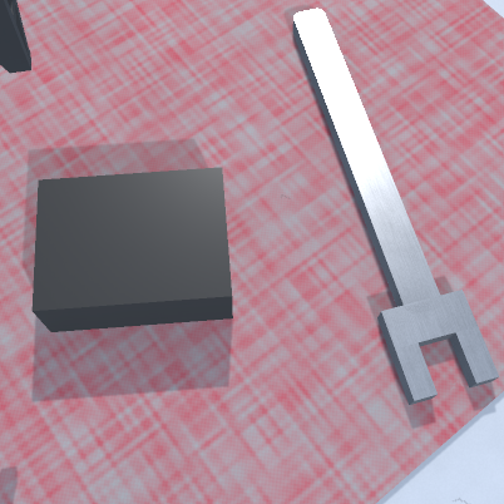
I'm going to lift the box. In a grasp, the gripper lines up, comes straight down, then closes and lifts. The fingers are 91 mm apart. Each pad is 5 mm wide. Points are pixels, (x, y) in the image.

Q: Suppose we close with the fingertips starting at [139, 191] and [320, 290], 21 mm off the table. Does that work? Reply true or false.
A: false
